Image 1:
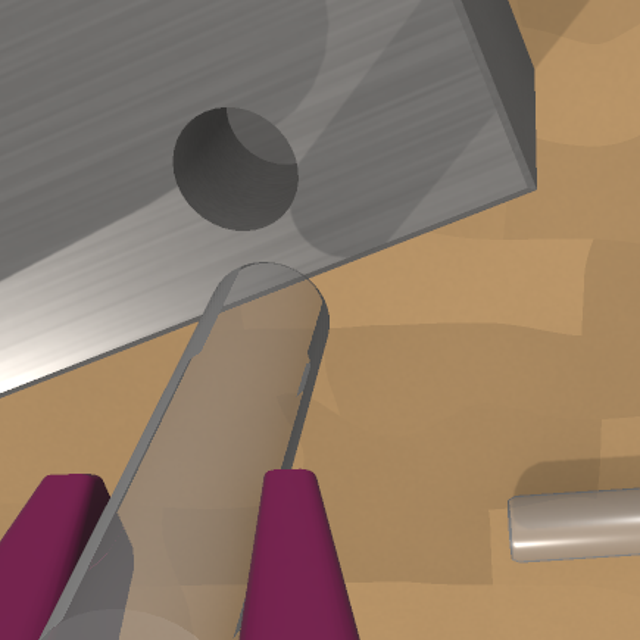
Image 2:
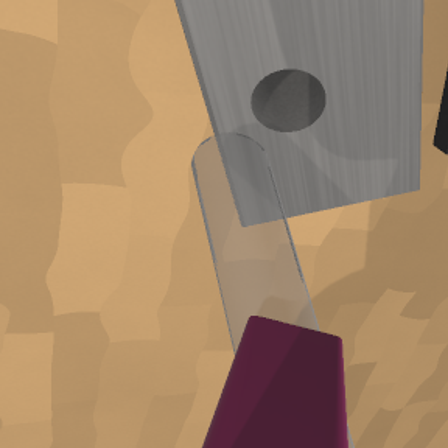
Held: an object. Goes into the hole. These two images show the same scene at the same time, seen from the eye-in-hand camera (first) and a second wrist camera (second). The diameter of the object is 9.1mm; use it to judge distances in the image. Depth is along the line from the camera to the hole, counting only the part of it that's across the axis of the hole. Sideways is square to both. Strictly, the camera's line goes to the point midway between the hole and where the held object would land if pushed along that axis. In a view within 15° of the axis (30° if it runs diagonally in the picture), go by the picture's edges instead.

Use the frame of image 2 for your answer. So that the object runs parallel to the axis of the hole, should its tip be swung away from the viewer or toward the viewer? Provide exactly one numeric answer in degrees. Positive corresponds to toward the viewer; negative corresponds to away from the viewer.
-1
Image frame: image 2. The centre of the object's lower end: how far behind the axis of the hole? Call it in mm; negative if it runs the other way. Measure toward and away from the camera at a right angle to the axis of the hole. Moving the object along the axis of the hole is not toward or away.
-0.9
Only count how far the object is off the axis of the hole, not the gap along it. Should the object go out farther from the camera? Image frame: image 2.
Yes
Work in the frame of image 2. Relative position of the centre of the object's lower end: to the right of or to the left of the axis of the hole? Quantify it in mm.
left, 9.4 mm
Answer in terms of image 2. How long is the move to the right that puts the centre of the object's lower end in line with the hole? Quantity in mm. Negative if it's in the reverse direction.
9.4
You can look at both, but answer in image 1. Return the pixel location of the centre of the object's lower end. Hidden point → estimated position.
[272, 313]
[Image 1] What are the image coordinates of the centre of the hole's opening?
[235, 170]
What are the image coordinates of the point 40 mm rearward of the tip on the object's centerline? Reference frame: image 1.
[160, 604]
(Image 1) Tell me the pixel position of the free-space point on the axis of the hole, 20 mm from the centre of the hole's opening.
[177, 249]
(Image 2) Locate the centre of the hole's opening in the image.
[289, 101]
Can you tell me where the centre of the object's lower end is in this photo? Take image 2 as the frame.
[229, 159]
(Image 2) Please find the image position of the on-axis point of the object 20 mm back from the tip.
[262, 284]
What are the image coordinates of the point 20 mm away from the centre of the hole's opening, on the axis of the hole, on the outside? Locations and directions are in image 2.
[329, 209]
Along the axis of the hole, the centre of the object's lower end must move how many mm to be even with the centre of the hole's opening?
8.6 mm
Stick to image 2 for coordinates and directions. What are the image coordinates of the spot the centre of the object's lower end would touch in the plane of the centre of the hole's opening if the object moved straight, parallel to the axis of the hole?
[215, 113]
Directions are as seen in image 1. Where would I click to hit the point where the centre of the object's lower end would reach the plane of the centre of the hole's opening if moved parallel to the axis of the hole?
[289, 276]
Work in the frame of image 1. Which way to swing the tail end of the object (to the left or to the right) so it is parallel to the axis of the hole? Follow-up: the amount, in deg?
left, 2 degrees
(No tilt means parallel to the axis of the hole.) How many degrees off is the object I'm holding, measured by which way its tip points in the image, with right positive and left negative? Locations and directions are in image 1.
-2°
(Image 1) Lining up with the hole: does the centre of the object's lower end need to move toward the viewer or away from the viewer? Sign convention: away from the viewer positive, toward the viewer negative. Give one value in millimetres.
-5.4
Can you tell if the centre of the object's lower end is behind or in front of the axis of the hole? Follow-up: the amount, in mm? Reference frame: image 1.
behind, 5.4 mm
